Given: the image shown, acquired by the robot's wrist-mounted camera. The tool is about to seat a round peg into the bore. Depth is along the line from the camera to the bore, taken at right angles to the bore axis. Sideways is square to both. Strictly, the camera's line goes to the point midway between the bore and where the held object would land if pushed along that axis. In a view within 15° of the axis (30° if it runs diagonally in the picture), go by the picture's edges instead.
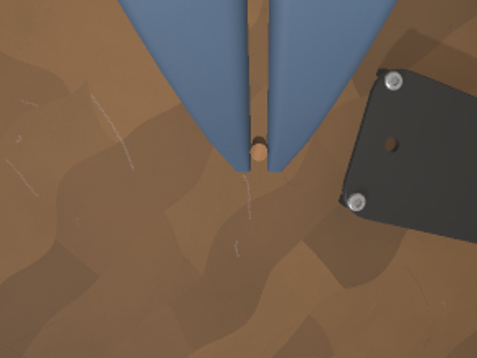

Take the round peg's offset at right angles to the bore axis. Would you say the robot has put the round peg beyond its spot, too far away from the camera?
No
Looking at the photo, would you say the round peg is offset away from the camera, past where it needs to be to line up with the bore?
No
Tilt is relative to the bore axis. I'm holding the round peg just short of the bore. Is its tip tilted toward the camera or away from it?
Away from the camera.
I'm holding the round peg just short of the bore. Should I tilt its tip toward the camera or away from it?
Toward the camera.
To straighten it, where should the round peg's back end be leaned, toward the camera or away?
It should be leaned away from the camera.
